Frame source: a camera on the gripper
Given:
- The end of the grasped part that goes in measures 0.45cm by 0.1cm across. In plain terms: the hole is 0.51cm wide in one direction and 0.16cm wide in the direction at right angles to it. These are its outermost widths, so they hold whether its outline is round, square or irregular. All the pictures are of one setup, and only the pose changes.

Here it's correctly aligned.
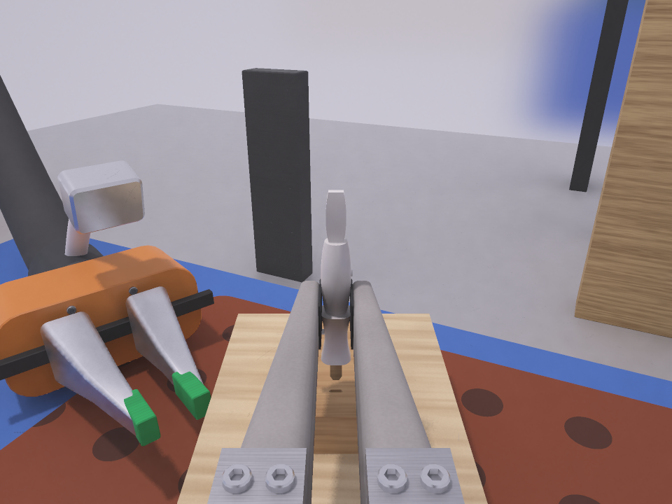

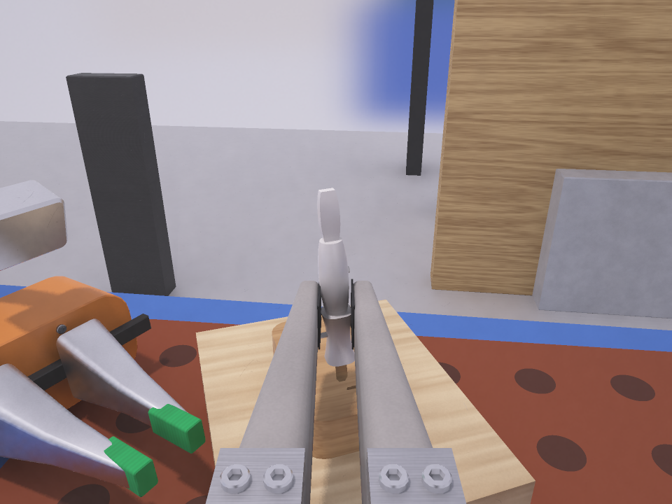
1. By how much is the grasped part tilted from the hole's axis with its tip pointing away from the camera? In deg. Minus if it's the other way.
-2
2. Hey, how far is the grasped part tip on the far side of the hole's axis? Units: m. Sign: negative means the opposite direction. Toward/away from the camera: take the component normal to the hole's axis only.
0.000
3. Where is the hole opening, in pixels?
(352, 387)
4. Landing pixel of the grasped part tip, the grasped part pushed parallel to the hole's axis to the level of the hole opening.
(341, 386)

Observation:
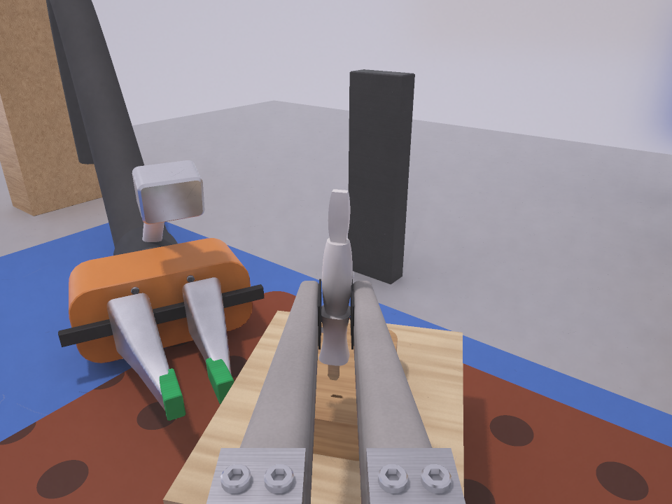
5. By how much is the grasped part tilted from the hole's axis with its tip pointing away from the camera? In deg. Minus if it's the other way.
0
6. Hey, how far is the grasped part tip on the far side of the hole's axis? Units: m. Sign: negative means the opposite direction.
-0.005
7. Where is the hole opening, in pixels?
(337, 396)
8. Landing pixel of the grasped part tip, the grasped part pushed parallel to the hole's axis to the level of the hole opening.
(333, 405)

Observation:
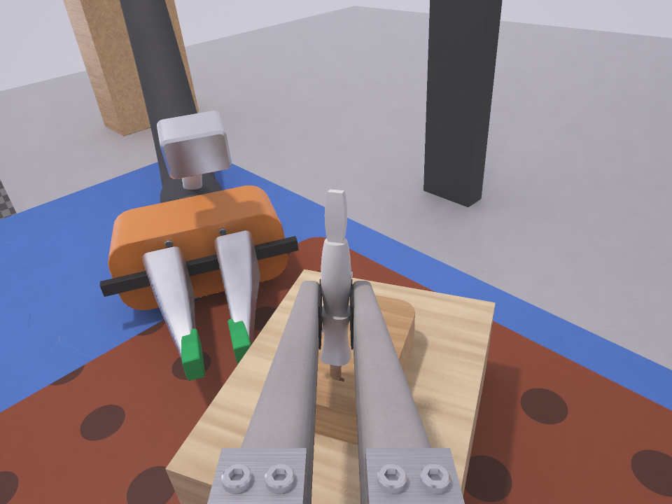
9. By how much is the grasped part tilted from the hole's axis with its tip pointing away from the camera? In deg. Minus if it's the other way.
-9
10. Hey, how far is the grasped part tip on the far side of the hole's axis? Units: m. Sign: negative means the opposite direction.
-0.003
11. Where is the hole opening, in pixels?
(338, 378)
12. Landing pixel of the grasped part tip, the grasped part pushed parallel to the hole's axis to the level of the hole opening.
(336, 384)

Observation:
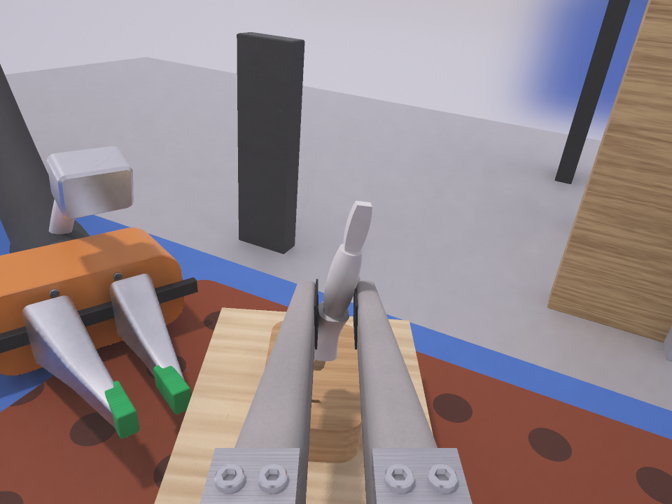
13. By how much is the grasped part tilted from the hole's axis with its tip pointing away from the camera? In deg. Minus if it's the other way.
5
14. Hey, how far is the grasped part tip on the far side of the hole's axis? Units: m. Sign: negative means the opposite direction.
0.003
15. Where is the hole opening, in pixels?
(314, 401)
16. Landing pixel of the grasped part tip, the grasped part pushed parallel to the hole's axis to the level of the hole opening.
(315, 396)

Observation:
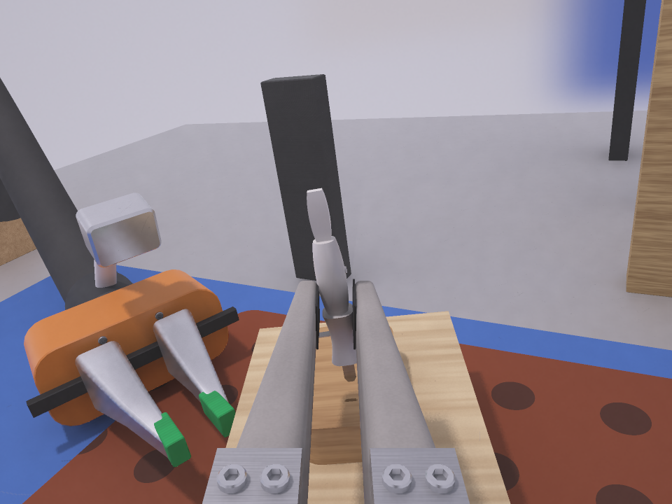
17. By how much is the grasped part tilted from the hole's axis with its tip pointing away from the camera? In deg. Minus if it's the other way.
-3
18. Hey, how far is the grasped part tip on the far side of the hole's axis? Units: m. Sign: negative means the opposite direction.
-0.002
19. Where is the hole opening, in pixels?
(351, 399)
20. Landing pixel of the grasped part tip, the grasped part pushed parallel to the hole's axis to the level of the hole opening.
(354, 402)

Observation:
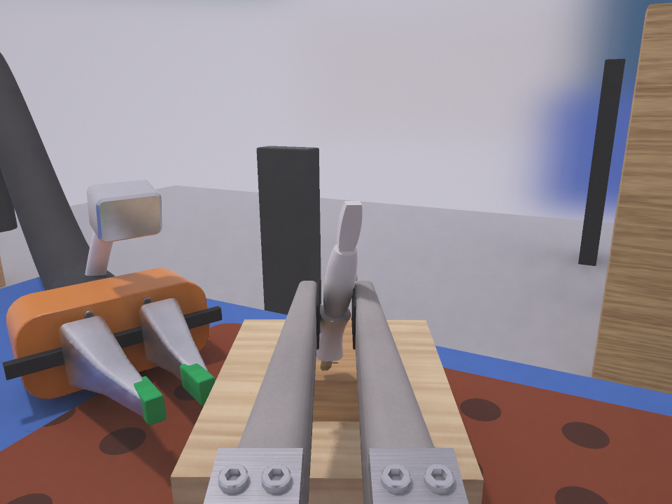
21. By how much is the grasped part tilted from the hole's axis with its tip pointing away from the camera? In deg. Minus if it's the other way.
19
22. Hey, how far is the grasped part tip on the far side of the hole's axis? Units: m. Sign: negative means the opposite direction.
-0.010
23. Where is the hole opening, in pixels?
(332, 362)
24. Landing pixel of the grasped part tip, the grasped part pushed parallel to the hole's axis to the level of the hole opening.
(325, 375)

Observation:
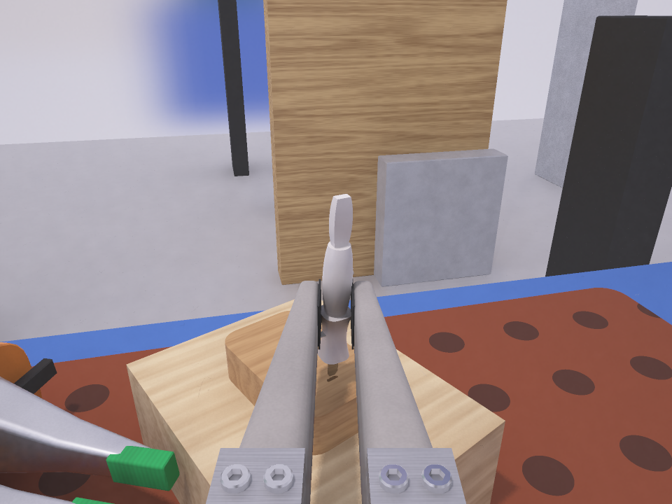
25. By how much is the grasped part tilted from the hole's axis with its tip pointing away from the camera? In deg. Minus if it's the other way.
5
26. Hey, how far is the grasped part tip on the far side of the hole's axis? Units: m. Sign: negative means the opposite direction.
0.000
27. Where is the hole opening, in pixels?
(332, 378)
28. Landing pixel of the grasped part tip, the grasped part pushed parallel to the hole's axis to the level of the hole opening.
(331, 378)
